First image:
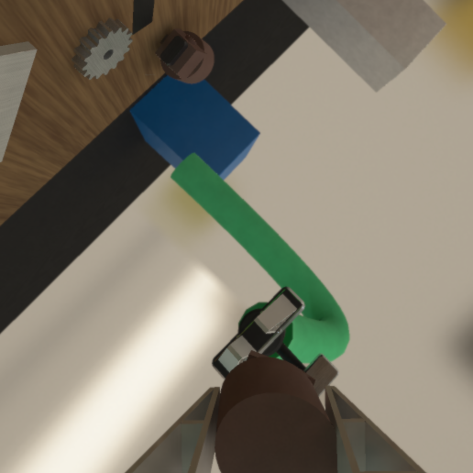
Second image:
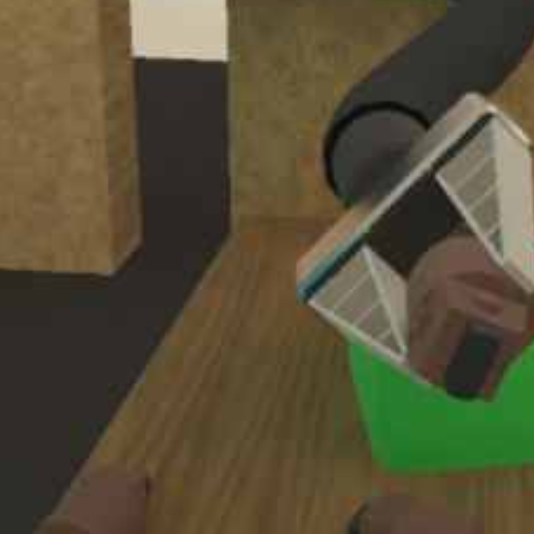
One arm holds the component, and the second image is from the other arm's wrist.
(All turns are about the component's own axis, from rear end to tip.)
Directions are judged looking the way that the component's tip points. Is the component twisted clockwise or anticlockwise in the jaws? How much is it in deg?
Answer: clockwise, 23°
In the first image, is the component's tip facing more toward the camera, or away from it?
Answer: away
